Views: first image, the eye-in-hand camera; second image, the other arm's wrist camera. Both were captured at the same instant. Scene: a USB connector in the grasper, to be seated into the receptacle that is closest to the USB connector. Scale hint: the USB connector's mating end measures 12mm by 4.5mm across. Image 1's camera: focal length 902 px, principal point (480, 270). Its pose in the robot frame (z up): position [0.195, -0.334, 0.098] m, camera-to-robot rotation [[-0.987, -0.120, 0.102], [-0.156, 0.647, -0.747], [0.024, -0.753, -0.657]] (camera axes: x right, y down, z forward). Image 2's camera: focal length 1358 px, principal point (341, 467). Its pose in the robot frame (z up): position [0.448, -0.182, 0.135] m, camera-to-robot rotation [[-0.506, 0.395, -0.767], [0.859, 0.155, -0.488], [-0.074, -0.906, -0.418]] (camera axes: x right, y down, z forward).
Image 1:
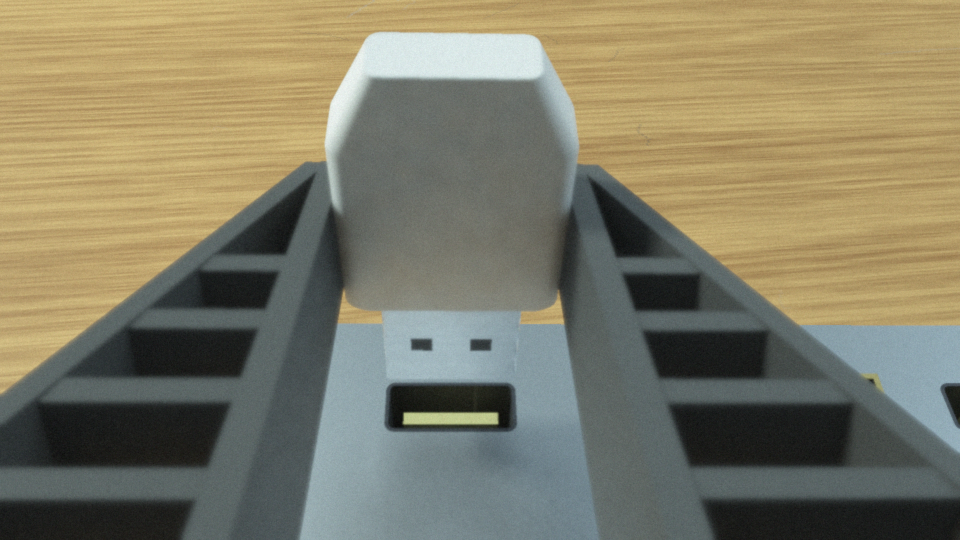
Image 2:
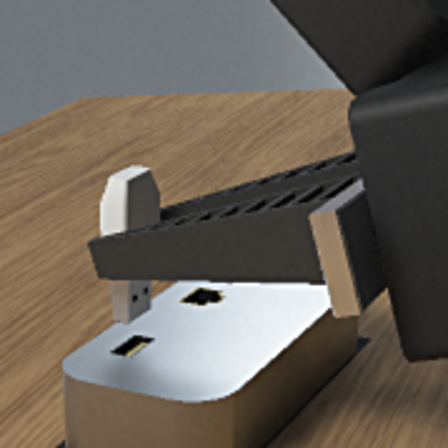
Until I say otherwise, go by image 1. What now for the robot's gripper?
It's lined up and straight, so slide it straight in.

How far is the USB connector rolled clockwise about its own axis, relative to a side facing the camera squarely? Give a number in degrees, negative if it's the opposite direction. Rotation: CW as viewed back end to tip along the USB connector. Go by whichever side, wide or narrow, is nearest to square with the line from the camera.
0
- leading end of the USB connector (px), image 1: (451, 360)
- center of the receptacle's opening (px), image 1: (450, 406)
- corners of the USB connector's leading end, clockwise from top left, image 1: (389, 341), (512, 342), (514, 380), (387, 380)
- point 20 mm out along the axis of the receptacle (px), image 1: (451, 279)
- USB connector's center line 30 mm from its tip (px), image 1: (452, 114)
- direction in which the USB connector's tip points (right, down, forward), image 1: [-0.03, 0.66, 0.76]
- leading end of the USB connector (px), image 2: (132, 315)
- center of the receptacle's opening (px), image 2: (132, 345)
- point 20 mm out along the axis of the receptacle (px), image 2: (131, 268)
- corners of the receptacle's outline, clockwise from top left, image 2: (110, 352), (135, 335), (154, 339), (129, 356)
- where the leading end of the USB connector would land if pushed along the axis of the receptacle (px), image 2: (132, 345)
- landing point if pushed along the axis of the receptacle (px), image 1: (451, 406)

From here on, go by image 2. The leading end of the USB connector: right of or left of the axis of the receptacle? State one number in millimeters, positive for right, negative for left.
0.0
